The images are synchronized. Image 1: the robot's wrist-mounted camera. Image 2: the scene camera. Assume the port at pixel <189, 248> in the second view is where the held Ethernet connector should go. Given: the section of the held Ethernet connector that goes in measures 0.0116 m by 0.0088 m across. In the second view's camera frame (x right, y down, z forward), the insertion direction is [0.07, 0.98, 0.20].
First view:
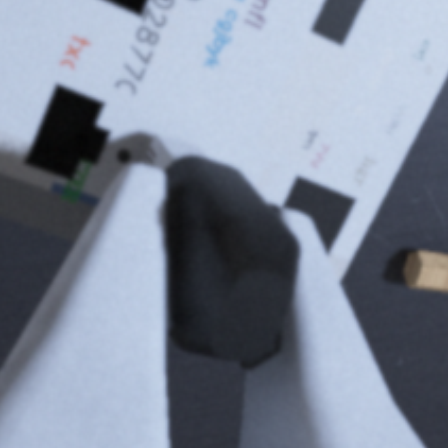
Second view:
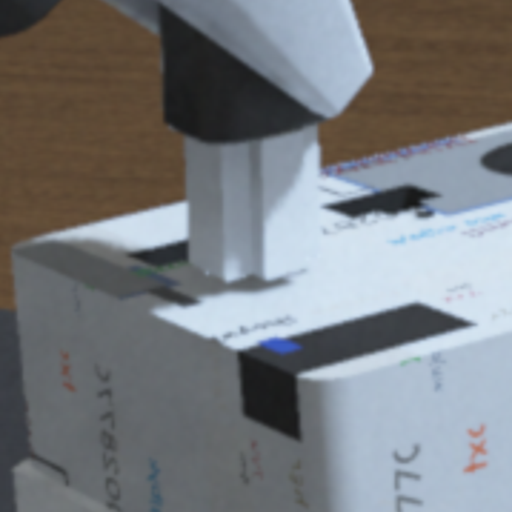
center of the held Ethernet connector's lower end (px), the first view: [162, 177]
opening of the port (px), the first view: [64, 133]
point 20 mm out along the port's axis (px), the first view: [73, 182]
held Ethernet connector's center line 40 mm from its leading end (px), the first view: [251, 314]
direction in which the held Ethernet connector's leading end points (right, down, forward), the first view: [-0.34, -0.42, 0.84]
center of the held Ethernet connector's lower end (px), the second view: [255, 260]
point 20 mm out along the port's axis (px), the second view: [173, 62]
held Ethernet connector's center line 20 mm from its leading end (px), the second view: [249, 72]
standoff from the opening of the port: 0.0018 m
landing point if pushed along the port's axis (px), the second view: [256, 277]
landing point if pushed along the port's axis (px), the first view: [160, 173]

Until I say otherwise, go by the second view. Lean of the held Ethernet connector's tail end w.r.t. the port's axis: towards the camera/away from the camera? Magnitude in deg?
towards, 5°

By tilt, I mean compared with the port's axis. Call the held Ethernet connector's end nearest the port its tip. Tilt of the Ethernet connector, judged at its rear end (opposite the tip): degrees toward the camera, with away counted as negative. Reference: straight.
5°

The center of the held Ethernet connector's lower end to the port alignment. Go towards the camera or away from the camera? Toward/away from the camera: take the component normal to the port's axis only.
away

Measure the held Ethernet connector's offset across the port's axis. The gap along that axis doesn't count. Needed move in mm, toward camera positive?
-12.5 mm

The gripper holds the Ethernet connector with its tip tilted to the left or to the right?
The tip is tilted to the left.
